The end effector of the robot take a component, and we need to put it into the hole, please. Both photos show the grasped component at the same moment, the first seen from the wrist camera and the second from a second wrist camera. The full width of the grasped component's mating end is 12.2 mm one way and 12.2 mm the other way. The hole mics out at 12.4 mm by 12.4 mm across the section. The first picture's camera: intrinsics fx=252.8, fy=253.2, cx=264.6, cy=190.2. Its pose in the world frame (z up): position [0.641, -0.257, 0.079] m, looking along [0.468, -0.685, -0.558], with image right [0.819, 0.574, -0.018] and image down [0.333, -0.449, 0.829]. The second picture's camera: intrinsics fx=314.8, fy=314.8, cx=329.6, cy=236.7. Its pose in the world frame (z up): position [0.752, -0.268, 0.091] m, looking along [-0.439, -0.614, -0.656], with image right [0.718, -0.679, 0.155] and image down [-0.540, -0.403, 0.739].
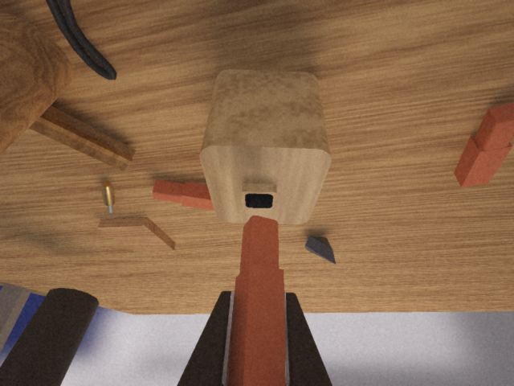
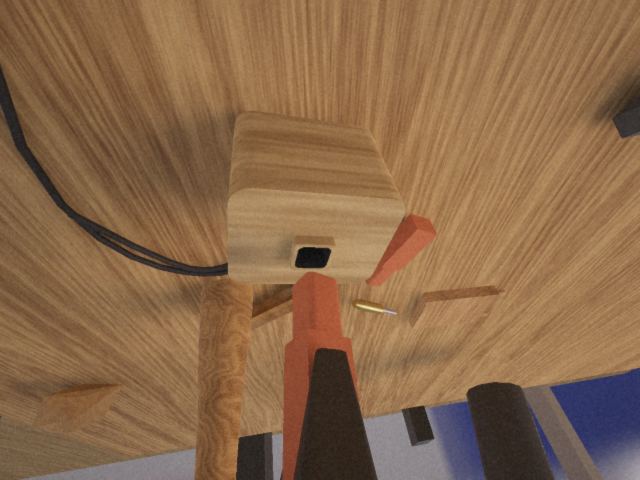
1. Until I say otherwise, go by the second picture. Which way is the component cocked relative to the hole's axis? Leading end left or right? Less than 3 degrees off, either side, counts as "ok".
Right
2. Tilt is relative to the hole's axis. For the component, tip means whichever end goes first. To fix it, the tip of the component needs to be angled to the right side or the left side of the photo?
It needs to be angled to the left side.
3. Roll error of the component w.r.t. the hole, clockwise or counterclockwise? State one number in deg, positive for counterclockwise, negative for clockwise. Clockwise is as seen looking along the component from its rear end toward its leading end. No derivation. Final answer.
-21.9
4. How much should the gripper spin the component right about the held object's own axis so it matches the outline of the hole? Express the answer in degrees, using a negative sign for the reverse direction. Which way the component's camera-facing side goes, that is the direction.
-21.9
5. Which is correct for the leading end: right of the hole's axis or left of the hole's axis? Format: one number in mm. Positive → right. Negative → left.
-0.8
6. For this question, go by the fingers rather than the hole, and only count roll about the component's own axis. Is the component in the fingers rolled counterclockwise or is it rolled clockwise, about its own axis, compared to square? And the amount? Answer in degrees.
21.9 degrees clockwise
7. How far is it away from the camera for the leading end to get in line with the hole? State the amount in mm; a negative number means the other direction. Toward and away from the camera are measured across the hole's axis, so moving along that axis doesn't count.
1.3
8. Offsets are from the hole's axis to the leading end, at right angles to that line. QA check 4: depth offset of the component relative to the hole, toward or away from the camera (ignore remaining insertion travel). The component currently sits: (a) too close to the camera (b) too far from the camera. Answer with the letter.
a
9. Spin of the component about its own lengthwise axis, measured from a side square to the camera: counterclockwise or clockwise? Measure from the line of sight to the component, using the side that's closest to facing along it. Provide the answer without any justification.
Clockwise
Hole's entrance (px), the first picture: (259, 201)
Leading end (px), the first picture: (260, 224)
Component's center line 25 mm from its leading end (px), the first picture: (258, 285)
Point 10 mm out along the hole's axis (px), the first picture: (258, 221)
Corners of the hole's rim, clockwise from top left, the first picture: (244, 193), (273, 194), (272, 208), (245, 207)
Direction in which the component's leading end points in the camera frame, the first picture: [0.02, -0.78, 0.62]
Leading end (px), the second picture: (314, 283)
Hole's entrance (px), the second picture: (312, 258)
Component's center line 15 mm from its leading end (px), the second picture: (316, 324)
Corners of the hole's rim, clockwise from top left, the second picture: (298, 246), (332, 247), (325, 268), (293, 268)
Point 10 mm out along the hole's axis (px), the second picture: (316, 280)
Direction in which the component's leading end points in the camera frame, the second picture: [-0.08, -0.74, 0.67]
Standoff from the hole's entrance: 11.9 mm
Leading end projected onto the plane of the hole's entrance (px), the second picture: (310, 256)
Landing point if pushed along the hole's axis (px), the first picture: (261, 200)
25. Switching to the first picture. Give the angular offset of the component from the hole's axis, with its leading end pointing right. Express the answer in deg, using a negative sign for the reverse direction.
0.2
